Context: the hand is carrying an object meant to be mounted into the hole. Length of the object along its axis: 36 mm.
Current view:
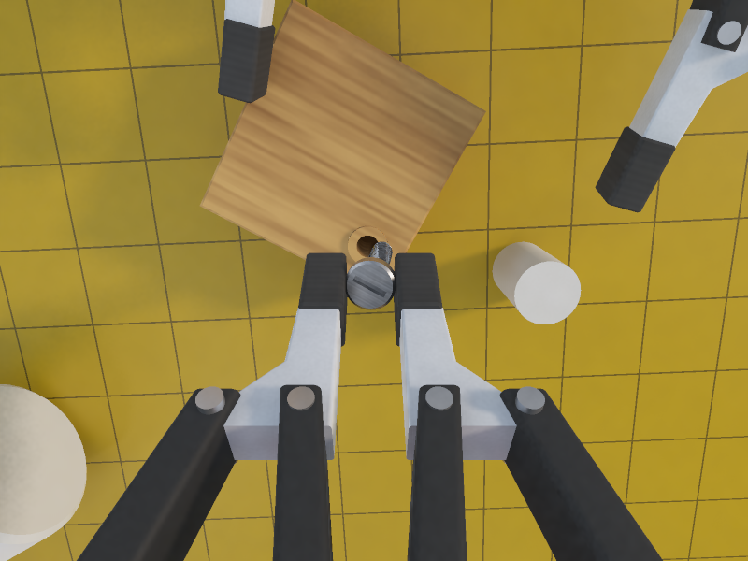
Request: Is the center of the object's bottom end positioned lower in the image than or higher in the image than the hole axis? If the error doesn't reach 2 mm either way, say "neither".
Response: neither
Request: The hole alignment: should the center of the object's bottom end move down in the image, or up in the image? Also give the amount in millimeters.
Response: 0.1 mm up
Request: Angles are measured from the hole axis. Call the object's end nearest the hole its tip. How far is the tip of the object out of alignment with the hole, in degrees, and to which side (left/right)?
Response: 5.7 degrees, right
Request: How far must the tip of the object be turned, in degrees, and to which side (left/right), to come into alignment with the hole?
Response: 5.7 degrees, left
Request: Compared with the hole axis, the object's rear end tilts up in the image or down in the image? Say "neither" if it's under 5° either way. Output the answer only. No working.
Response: neither
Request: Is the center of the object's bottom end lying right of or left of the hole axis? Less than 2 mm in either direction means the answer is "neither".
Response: right
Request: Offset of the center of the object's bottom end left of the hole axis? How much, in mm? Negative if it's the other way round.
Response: -4.2
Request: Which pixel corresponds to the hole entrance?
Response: [367, 246]
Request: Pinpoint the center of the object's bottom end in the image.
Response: [382, 251]
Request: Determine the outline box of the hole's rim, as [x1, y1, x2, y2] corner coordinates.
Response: [356, 235, 378, 257]
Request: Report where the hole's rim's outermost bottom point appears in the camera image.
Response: [367, 257]
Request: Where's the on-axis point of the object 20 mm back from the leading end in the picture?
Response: [376, 268]
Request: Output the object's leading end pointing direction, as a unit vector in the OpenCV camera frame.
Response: [0.10, -0.27, 0.96]
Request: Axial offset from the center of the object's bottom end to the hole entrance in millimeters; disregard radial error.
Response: Hard to tell when looking along the axis: probably 0 to 15 mm. A look from the side would help.
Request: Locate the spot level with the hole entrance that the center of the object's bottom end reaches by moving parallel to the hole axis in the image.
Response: [381, 246]
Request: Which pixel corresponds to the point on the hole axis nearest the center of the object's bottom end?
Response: [367, 251]
